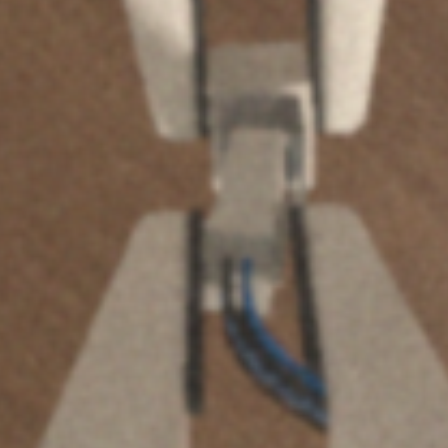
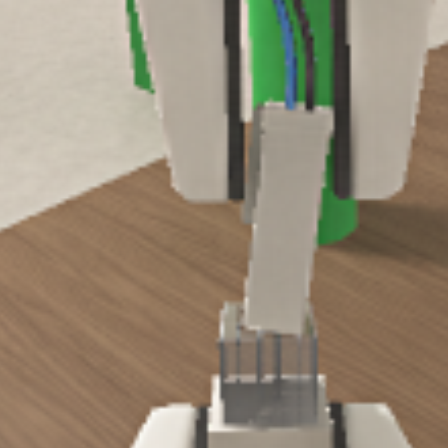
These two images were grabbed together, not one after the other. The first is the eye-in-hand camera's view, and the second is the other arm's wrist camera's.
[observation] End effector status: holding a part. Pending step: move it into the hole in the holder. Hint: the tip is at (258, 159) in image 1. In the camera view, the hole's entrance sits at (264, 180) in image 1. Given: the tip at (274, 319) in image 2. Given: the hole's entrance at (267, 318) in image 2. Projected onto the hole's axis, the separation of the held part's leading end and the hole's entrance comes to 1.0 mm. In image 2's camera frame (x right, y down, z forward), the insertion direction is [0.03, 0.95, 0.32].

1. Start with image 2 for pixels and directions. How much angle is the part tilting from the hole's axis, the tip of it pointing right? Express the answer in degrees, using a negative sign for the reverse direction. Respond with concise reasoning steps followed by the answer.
Tip at (274, 319)
20 mm back along its center line: (296, 138)
If it were straight, that would be at (271, 136)
The difference has a component of 25.7 px right
At about 9.65 px/mm, that's 25.7 / 9.65 = 2.7 mm
Its rear end leans asin(2.7 / 20) = 8° that way, so its tip points left
Answer: -8

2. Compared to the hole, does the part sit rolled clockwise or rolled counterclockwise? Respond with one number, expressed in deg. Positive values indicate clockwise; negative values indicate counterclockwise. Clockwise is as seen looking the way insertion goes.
4

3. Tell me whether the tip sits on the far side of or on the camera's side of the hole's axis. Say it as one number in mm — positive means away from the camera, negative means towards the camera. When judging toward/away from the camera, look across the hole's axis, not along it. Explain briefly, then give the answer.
Image 2: tip at (274, 319), hole at (267, 318)
Image 1: tip at (258, 159), hole at (264, 180)
Let g be the gap along the axis, d the offset away from image 2's camera, and s the offset to the right in image 2
s ≈ 0.7 mm
In image 2 it looks -0.2 mm out along the axis: 0.95 g + 0.32 d = -0.2
In image 1 it looks -2.6 mm out along the axis: 0.53 g + 0.85 d - 0.04 s = -2.6
Solving: g = 1.0 mm, d = -3.7 mm
Answer: -3.7

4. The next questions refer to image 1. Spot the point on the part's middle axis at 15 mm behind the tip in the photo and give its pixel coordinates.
(245, 229)

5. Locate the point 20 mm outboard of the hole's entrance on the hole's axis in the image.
(272, 276)

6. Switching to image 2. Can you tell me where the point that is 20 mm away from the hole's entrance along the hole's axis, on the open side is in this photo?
(264, 142)

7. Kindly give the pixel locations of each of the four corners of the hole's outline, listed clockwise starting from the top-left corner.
(238, 306), (296, 305), (299, 331), (236, 332)

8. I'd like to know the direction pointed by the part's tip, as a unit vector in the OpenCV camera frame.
[-0.11, 0.94, 0.32]

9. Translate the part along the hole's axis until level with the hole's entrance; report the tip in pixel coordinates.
(274, 328)

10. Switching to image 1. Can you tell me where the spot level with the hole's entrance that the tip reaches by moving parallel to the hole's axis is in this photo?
(257, 155)

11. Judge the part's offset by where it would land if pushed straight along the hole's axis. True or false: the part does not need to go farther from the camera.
False

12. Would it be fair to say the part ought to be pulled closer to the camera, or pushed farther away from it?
pushed
